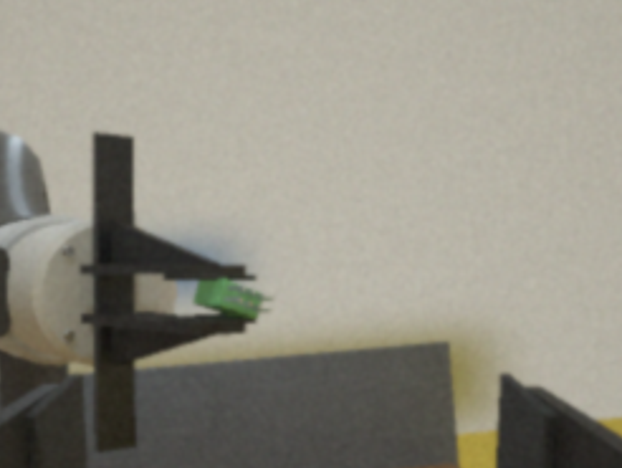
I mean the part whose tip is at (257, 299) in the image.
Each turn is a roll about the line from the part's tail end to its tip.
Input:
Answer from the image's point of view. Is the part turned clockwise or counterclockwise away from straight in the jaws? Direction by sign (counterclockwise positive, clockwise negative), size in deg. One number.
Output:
-18
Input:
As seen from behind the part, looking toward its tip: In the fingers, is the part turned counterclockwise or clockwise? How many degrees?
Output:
counterclockwise, 18°
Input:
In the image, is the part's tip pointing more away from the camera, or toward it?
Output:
toward
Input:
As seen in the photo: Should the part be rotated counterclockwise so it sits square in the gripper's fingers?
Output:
yes
